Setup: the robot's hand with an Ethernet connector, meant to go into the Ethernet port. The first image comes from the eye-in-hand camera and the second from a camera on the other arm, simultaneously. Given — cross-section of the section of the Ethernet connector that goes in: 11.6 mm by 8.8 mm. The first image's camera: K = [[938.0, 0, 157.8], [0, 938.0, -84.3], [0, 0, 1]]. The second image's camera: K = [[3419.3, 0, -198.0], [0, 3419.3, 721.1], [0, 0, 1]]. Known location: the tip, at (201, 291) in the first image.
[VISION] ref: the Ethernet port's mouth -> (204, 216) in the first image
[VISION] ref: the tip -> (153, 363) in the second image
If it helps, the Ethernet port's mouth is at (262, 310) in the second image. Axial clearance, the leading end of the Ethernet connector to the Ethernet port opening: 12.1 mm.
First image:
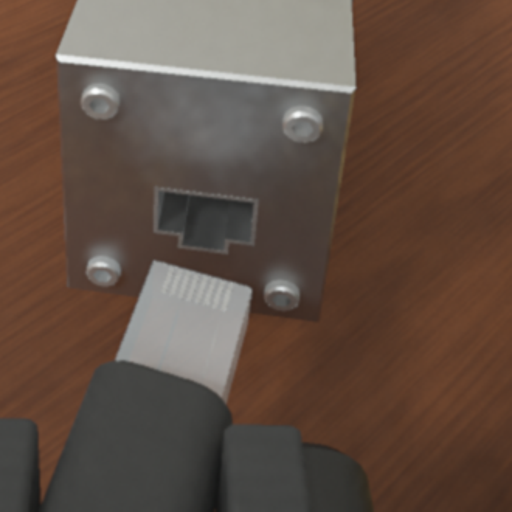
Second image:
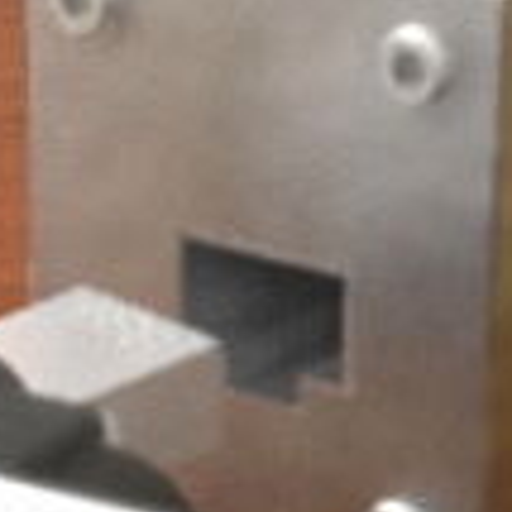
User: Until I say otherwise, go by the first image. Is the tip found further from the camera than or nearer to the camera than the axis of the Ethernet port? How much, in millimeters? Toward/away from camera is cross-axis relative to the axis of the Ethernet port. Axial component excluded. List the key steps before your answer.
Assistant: The first image: tip at (201, 291), Ethernet port at (204, 216)
The second image: tip at (153, 363), Ethernet port at (262, 310)
Let g be the gap along the axis, d the offset away from the first image's camera, and s the offset to the right in the first image
s ≈ 0.8 mm
In the first image it looks 8.3 mm out along the axis: 0.73 g + 0.68 d = 8.3
In the second image it looks -0.2 mm across the axis (down is positive): 0.79 d + 0.61 s = -0.2
Solving: g = 12.2 mm, d = -0.9 mm
Answer: 0.9 mm nearer
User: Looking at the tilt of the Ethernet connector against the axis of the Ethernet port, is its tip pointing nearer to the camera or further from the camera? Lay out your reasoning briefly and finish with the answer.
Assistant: If it were straight, the Ethernet connector would be seen about 51° from end-on
It's seen about 54° from end-on
Its tail end leans 54 - 51 = 3° further from the camera, so its tip points nearer to the camera
Answer: Nearer
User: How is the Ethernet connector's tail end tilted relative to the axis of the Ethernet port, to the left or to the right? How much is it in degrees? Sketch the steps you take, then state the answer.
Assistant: Tip at (201, 291)
20 mm back along its center line: (147, 456)
If it were straight, that would be at (179, 460)
The difference has a component of 31.9 px to the left
At about 10.18 px/mm, that's 31.9 / 10.18 = 3.1 mm
Its tail end leans asin(3.1 / 20) = 9° that way, so its tip points to the right
Answer: 9° left
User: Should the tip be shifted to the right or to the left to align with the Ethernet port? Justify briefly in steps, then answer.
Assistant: Tip at (201, 291), Ethernet port at (204, 216)
Gap along the axis ≈ 12.1 mm
Pushed straight in, it lands at (211, 212)
Its miss has a component of 6.1 px to the right
Scale that way ≈ 7.85 px/mm
Offset = 6.1 / 7.85 = 0.8 mm
Answer: Left
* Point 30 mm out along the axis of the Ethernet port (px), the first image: (173, 443)
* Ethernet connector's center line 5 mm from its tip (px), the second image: (91, 389)
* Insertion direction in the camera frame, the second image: [0.67, -0.38, 0.63]
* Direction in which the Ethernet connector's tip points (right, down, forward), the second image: [0.78, -0.36, 0.51]
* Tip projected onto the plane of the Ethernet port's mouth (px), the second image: (274, 300)
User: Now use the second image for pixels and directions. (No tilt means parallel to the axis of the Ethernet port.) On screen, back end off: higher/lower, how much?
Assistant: Higher, 4°
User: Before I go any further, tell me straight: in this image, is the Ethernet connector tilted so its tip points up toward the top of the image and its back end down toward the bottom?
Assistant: No
